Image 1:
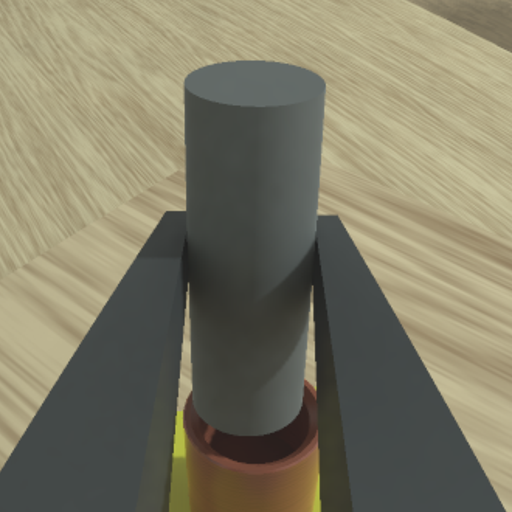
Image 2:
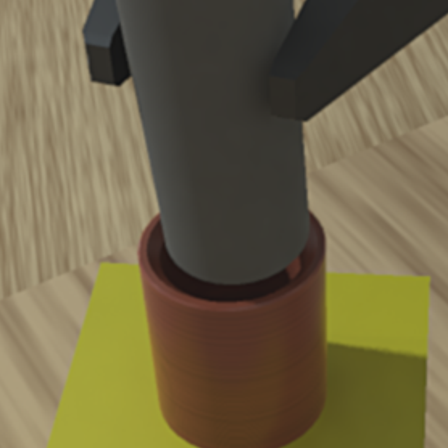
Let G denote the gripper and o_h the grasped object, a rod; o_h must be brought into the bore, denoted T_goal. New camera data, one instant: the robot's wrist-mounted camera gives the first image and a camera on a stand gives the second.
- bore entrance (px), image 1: (254, 413)
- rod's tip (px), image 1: (247, 397)
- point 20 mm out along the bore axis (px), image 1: (257, 349)
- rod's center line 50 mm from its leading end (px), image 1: (252, 185)
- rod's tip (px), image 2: (237, 229)
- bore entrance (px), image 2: (231, 243)
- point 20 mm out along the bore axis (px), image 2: (224, 144)
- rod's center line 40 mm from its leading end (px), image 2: (209, 26)
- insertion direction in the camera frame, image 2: [0.08, 0.69, 0.72]
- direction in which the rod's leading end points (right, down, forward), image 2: [0.12, 0.60, 0.79]
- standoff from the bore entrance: 4.4 mm
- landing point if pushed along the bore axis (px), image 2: (238, 249)
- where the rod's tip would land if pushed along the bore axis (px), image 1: (247, 409)

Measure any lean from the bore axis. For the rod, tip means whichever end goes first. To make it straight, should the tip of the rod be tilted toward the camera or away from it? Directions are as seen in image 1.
The tip should be tilted 7° away from the camera.

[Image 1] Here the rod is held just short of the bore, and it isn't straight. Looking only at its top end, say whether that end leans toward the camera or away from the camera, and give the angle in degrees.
Away from the camera, 7°

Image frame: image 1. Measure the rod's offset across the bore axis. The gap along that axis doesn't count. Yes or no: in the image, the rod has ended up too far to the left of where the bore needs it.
Yes

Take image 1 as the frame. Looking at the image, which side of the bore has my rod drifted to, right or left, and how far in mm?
Left, 1.7 mm
